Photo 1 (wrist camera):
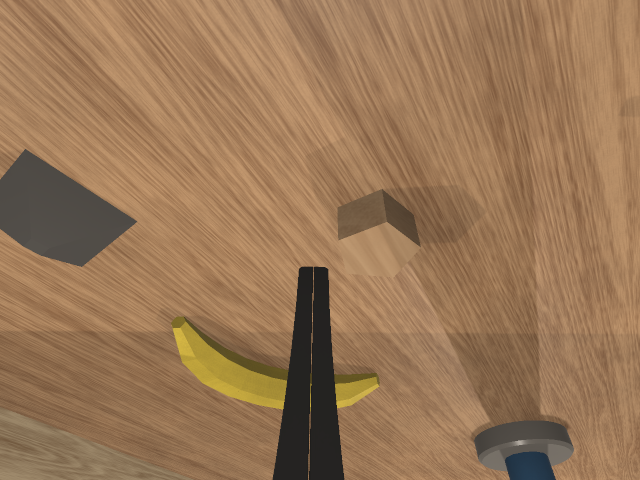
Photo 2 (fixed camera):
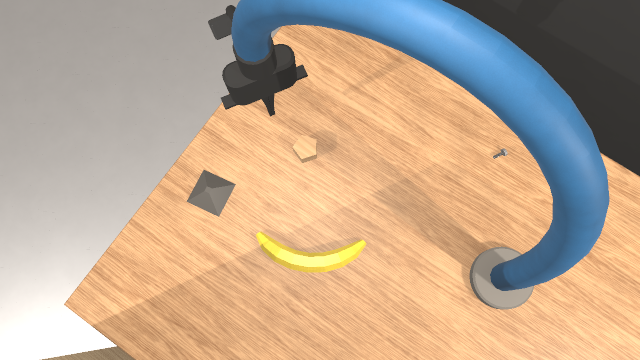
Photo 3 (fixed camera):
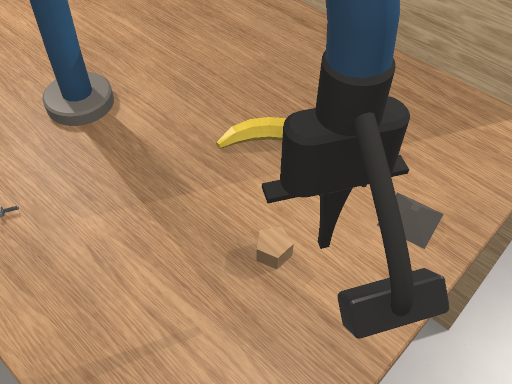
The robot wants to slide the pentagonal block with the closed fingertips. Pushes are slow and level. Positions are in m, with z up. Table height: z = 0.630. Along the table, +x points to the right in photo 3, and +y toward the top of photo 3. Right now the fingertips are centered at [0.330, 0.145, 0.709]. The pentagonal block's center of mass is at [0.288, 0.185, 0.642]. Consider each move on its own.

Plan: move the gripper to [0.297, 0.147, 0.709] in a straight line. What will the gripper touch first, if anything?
Nothing

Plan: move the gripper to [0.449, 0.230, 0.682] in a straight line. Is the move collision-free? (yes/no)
yes

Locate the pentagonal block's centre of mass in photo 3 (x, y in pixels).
[273, 247]

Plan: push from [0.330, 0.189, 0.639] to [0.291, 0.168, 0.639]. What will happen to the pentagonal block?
It slides, and turns clockwise by about 45° (seen from above).

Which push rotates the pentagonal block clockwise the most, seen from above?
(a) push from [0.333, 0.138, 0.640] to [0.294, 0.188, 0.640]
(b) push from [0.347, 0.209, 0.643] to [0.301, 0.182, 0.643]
(b)

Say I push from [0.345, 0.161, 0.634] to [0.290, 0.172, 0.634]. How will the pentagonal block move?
It slides, and turns clockwise by about 25° (seen from above).

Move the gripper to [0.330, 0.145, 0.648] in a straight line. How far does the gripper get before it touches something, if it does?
All the way

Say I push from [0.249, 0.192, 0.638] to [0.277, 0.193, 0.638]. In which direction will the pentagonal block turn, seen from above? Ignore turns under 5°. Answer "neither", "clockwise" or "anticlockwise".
clockwise

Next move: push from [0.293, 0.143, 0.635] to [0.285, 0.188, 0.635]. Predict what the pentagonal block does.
It slides along with almost no turn.

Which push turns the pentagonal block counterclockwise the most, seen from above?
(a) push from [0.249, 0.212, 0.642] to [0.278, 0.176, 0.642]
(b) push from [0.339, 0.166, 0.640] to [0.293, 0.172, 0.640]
(a)

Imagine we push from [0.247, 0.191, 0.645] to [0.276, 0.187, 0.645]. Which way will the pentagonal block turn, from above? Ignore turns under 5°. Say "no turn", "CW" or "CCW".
no turn
